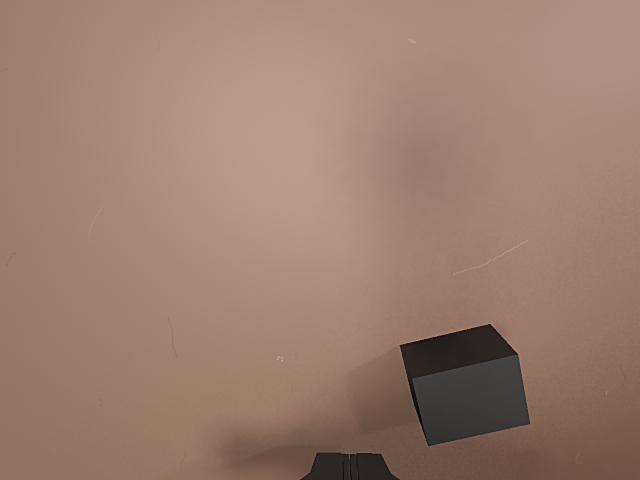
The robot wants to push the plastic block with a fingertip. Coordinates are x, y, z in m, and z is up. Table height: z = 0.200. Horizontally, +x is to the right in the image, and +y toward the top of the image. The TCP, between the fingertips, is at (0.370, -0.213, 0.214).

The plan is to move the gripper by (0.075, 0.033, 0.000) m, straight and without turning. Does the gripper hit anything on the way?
Yes

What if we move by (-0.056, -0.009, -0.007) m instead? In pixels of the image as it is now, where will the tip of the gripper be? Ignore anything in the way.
(185, 473)
